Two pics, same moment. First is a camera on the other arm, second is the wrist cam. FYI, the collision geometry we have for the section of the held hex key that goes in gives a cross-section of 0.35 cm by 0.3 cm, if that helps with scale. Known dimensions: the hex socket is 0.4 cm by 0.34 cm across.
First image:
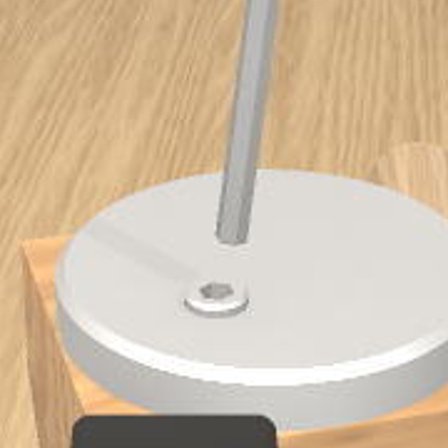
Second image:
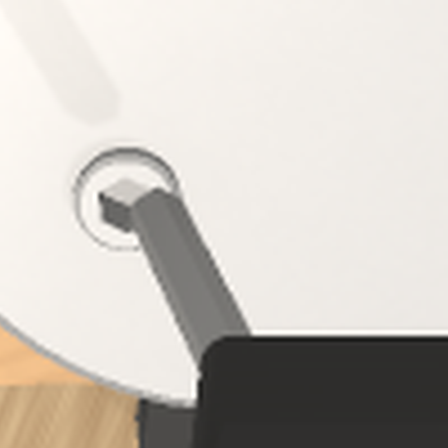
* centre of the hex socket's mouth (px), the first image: (216, 291)
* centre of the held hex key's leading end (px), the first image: (230, 240)
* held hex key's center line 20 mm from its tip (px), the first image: (255, 58)
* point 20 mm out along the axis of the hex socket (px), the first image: (214, 120)
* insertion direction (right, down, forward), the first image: [0.02, 0.91, 0.41]
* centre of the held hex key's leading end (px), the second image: (157, 212)
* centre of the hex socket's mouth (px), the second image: (126, 205)
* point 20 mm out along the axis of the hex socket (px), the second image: (117, 351)
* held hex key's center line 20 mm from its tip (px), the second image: (209, 320)
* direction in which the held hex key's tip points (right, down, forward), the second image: [-0.21, -0.17, 0.96]
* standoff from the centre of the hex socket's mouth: 4.9 mm
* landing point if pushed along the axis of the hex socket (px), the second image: (158, 180)
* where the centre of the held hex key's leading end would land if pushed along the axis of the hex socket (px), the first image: (231, 281)

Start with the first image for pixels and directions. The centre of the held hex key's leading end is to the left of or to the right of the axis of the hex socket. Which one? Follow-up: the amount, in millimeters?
right, 1.6 mm

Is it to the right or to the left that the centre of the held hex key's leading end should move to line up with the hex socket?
left

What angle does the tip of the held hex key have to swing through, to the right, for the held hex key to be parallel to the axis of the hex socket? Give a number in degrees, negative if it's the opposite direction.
8

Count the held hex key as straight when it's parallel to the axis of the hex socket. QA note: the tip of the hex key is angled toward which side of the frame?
Left

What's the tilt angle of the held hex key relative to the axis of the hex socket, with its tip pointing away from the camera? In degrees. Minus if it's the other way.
-9

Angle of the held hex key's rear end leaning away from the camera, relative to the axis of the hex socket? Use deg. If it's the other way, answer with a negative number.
9

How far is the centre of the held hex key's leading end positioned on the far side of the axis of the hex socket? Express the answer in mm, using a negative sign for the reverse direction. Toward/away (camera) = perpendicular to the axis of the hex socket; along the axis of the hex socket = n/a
2.2

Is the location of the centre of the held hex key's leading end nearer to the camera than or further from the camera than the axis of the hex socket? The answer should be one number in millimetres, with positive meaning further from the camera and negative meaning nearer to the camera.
2.2

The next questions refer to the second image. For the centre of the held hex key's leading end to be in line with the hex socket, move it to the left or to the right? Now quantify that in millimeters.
left, 1.9 mm

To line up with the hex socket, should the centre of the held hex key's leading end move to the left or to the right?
left
